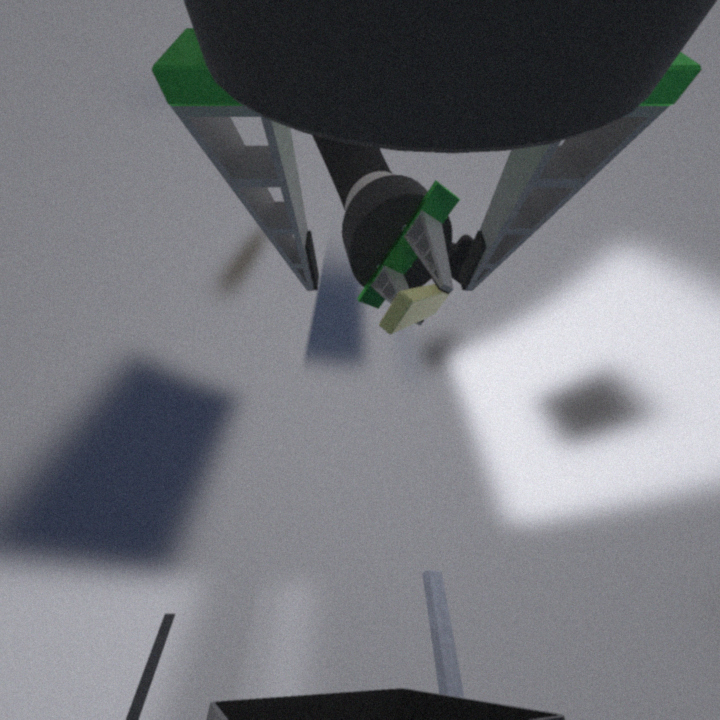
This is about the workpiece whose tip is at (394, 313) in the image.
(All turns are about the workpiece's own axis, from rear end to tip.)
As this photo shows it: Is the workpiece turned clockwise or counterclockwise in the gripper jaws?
Counterclockwise
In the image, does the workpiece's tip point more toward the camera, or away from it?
Toward
